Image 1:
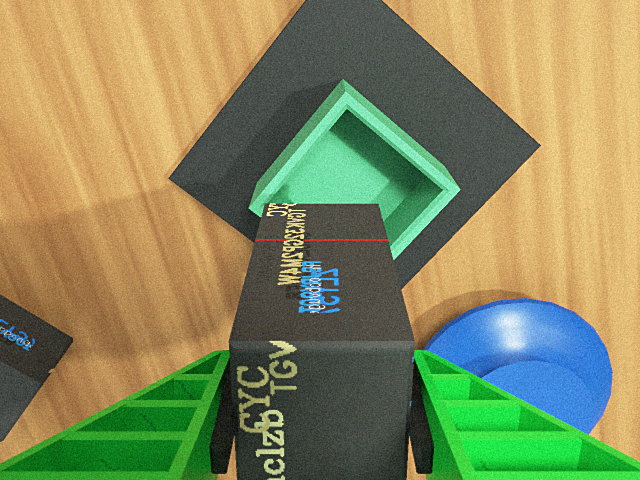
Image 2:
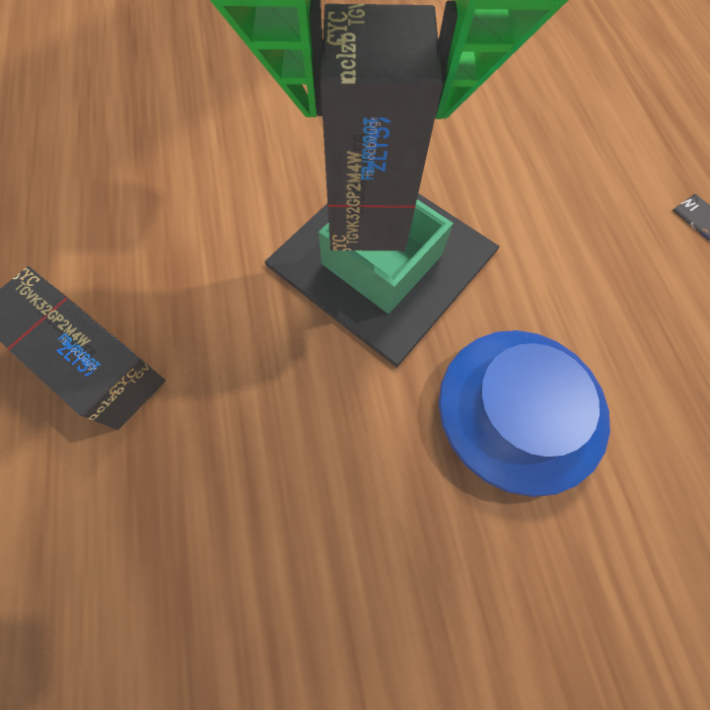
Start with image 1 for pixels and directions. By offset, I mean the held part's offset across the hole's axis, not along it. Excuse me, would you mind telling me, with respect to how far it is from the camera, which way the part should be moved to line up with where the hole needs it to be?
Nearer the camera

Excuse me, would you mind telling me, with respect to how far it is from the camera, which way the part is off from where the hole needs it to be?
Too far from the camera

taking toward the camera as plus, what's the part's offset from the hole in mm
-8.1 mm

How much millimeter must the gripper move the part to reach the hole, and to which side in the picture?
8.6 mm to the right

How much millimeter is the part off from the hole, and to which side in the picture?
8.6 mm to the left
